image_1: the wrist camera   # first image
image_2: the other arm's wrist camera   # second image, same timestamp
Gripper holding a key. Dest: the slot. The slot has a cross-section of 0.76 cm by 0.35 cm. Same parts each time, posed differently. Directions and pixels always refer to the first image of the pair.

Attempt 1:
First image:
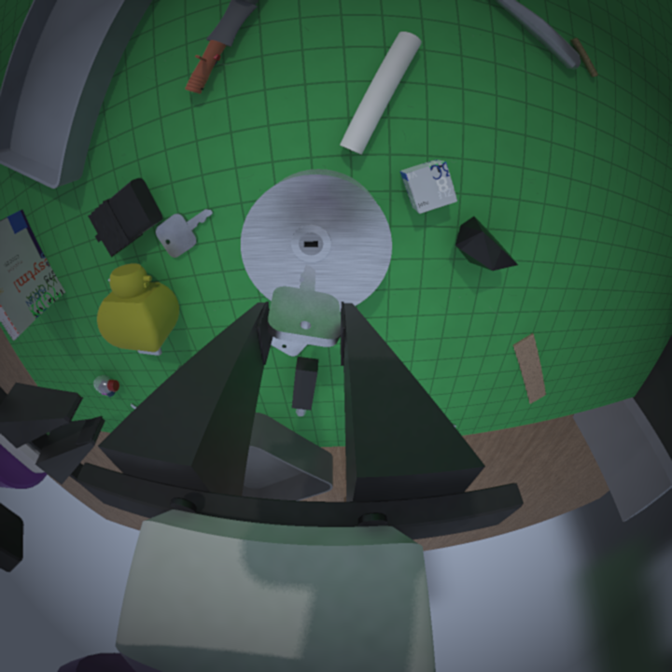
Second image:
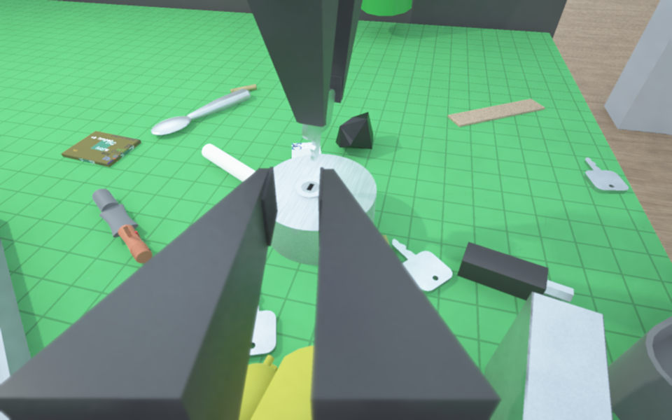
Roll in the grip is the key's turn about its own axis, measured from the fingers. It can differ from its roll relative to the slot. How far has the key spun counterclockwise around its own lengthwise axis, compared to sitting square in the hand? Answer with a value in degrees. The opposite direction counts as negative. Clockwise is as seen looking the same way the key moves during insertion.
-14
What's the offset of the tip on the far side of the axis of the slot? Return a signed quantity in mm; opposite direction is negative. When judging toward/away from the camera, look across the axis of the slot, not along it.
3.5
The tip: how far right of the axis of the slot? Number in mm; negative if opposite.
0.7
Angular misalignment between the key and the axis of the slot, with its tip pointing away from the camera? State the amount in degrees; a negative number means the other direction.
-7
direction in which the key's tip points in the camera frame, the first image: [-0.05, -0.70, 0.71]

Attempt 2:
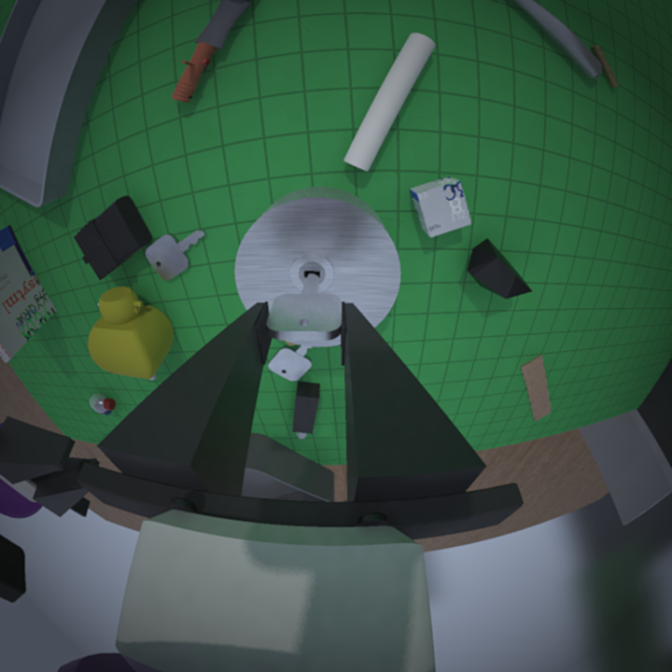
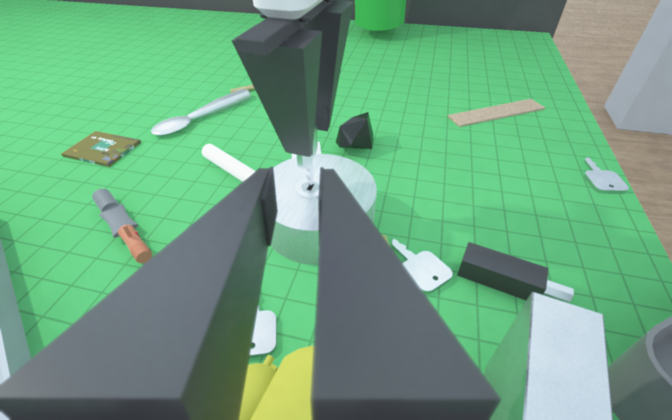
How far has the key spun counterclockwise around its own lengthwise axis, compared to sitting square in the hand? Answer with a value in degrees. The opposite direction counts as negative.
0
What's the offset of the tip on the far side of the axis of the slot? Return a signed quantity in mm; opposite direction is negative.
0.0
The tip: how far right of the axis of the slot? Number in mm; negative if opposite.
0.0
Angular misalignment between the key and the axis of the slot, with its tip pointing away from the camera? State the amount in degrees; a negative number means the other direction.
0
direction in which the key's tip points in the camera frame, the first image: [0.00, -0.60, 0.80]

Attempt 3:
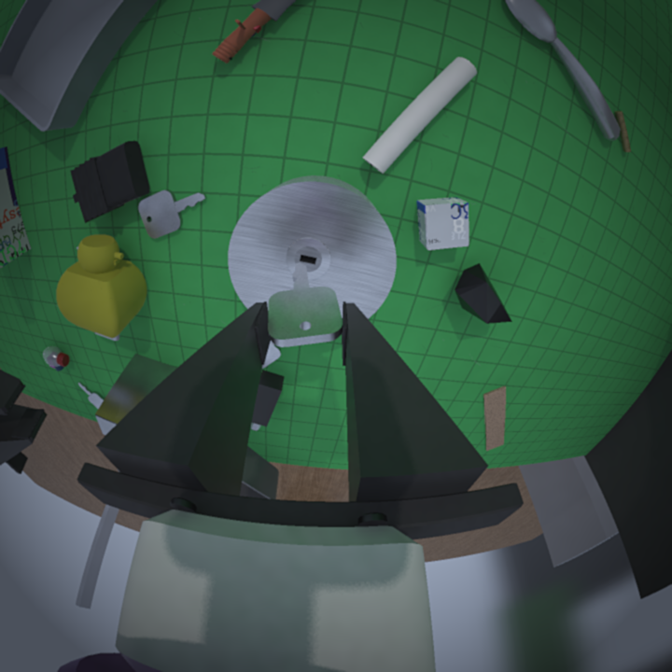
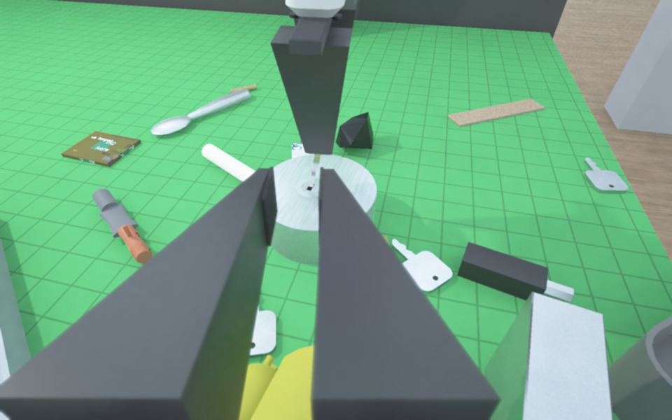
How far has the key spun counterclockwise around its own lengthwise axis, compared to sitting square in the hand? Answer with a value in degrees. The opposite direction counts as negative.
2
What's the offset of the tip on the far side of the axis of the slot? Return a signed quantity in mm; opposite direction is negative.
2.2
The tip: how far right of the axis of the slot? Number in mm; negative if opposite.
-3.7
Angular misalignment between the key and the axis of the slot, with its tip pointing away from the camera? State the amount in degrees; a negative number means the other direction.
-9
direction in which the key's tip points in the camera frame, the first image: [-0.16, -0.73, 0.67]
